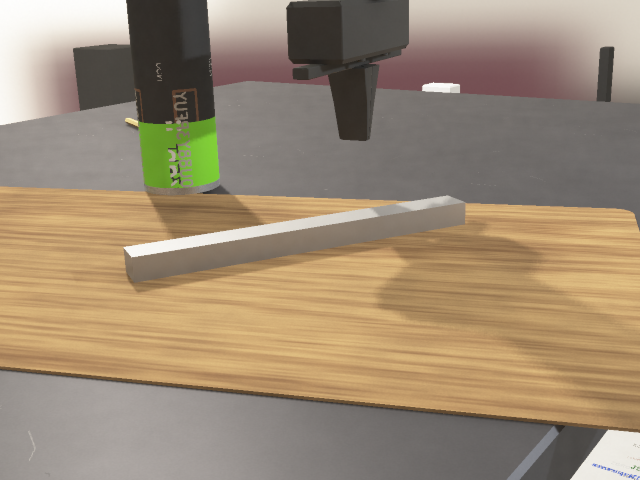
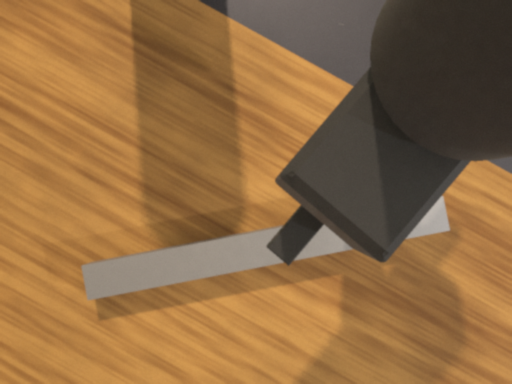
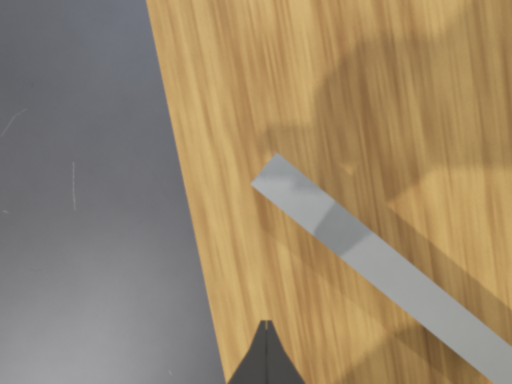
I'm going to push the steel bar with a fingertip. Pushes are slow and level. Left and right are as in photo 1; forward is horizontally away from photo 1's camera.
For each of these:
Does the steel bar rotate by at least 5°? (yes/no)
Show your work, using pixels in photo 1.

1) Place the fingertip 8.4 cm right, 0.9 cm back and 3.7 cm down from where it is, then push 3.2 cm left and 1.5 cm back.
Center of mass: (306, 234)
Path: (496, 199) to (446, 207)
Looking along the push, its line passes 0.4 cm right of the center of mass.
That leaves almost no lever to turn it.
Answer: no
